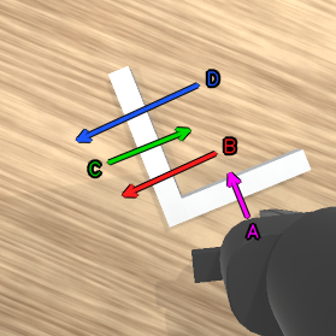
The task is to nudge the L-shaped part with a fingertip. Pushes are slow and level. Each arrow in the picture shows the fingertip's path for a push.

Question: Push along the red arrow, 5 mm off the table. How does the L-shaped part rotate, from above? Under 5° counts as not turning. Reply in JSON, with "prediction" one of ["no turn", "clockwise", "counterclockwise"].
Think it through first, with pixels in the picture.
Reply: The push goes from (214, 153) to (124, 194).
In the picture, it goes mostly left.
The center of mass is at (191, 162).
The push's line passes through the center of mass.
Pushing left, through the center of mass, slides it with almost no turn.
Answer: {"prediction": "no turn"}
